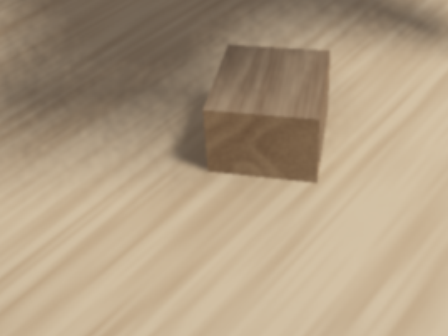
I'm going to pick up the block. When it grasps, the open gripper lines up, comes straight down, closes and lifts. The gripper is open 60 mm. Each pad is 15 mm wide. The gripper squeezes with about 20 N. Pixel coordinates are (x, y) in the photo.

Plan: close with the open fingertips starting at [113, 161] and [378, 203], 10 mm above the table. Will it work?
No.
